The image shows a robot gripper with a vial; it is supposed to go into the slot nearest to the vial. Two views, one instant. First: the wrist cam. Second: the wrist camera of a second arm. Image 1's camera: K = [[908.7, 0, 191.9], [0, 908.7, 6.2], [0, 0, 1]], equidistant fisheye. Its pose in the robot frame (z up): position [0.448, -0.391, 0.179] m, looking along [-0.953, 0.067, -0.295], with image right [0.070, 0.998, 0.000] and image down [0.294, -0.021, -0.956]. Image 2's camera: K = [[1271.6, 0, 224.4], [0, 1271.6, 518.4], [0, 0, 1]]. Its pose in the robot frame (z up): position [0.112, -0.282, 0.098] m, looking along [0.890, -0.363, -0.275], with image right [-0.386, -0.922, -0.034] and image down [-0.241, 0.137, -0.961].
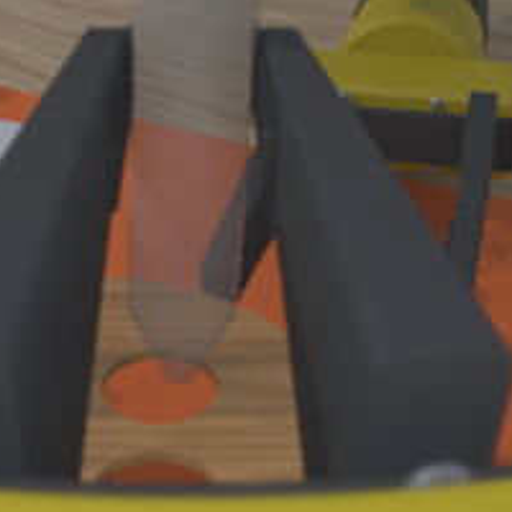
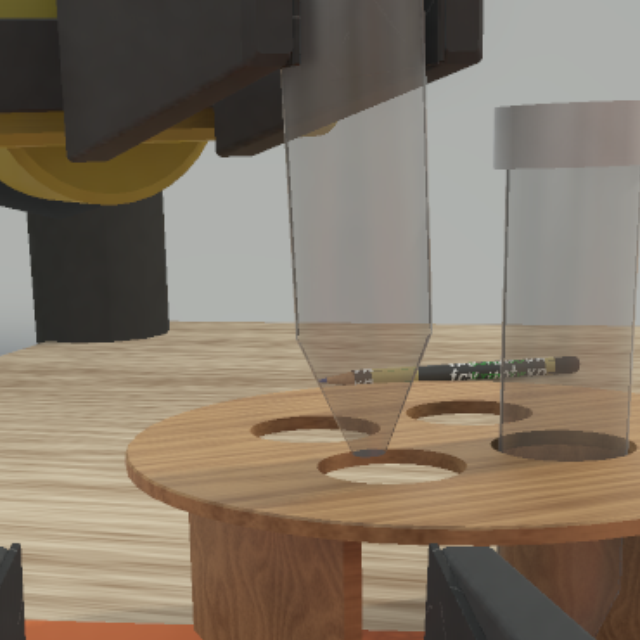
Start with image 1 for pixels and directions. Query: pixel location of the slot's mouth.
[159, 385]
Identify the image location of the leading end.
[178, 376]
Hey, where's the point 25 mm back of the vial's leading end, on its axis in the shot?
[183, 283]
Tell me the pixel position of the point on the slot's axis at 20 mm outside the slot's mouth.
[157, 312]
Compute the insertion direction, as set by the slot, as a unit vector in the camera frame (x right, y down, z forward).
[0.00, 0.96, 0.29]
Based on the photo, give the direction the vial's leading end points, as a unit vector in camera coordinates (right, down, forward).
[-0.04, 0.96, 0.29]
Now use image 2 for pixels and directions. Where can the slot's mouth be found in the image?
[391, 465]
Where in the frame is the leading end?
[368, 453]
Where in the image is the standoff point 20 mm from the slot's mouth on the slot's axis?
[391, 347]
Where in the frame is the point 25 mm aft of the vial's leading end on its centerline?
[362, 303]
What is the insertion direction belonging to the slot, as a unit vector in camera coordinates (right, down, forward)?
[0.03, 0.96, 0.28]
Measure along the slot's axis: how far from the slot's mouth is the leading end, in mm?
2.6 mm
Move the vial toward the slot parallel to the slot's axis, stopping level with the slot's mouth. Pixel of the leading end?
[368, 467]
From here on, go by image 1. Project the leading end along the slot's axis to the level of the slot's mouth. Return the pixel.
[178, 385]
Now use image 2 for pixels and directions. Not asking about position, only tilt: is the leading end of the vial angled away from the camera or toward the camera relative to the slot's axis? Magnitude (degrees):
away, 1°
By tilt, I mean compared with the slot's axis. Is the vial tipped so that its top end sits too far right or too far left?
left
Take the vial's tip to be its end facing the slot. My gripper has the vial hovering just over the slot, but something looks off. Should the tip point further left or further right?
Further left.
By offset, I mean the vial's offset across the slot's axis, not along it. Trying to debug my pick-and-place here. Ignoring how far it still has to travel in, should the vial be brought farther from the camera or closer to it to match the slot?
Farther
